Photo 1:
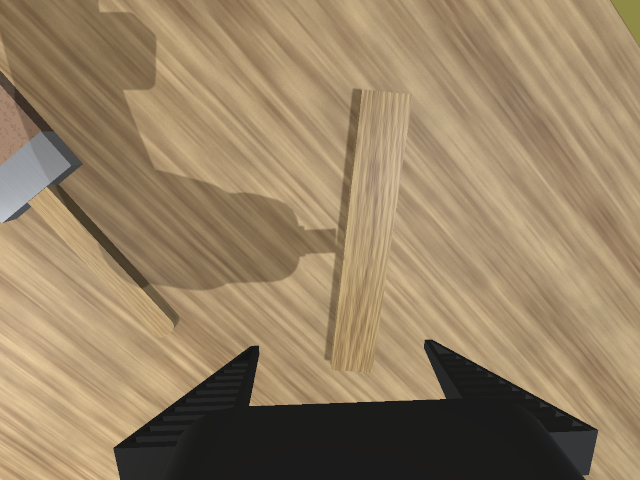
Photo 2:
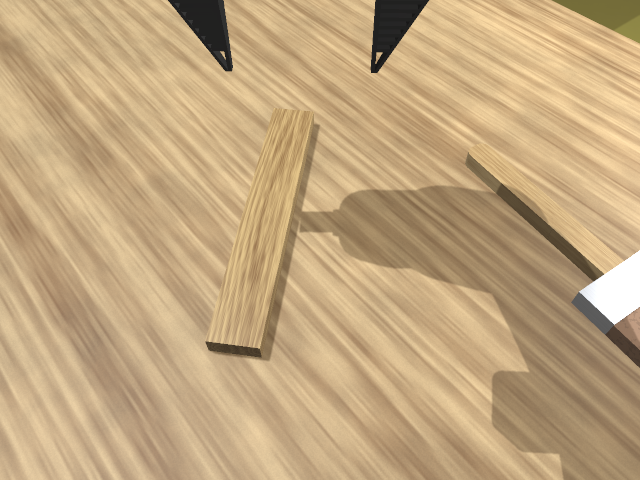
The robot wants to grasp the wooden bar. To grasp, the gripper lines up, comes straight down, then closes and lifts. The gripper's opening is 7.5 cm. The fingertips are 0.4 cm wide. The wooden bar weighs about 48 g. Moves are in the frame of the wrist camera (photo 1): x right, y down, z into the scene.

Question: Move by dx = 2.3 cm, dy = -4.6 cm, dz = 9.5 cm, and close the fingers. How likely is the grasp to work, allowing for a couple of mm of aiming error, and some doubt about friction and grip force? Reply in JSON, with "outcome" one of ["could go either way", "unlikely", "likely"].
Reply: {"outcome": "likely"}

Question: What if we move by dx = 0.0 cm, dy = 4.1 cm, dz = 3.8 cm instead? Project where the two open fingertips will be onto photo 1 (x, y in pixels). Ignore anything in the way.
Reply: [270, 403] and [405, 398]

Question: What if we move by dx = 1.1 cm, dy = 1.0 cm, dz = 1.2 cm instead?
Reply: [285, 364] and [439, 358]
